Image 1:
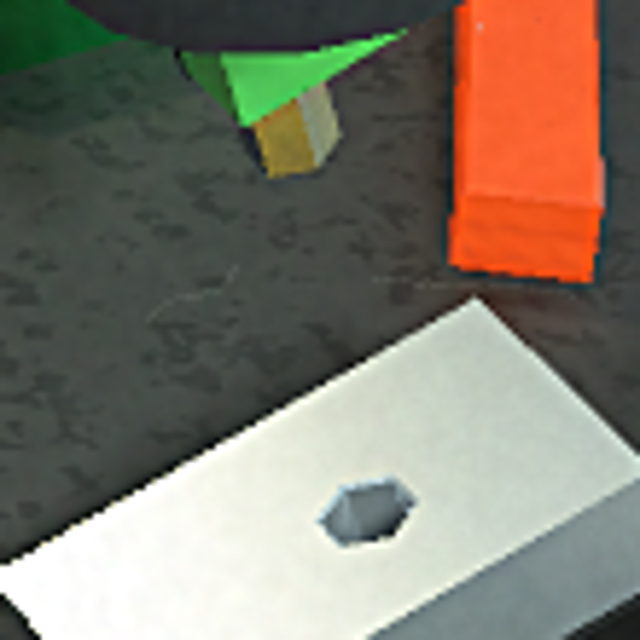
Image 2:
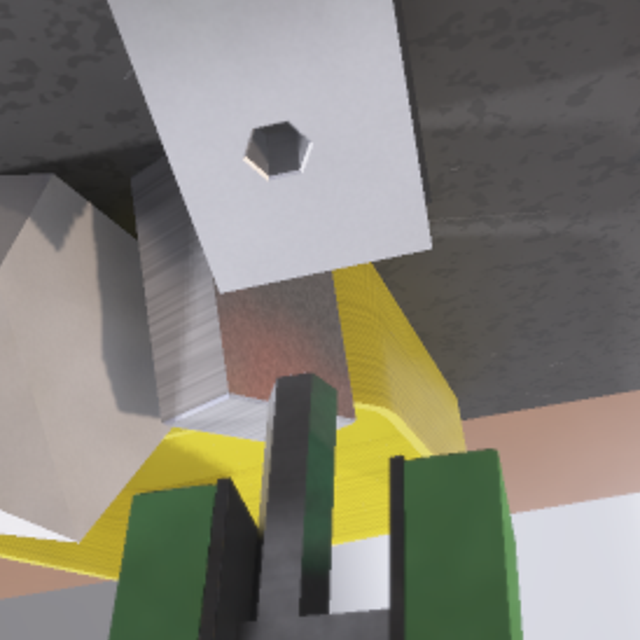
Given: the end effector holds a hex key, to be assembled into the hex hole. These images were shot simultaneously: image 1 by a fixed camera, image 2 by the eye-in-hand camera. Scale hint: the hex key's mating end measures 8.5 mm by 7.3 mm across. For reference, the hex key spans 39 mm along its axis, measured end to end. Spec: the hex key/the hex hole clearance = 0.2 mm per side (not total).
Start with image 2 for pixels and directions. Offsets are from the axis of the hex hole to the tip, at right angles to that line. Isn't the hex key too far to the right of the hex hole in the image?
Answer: Yes
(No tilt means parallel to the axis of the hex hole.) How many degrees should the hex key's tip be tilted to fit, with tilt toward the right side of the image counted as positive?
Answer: -6°
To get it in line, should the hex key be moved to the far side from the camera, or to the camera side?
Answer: To the camera side, 5.1 mm.
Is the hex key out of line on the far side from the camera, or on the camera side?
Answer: On the far side from the camera, 5.1 mm.
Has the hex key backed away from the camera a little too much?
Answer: Yes
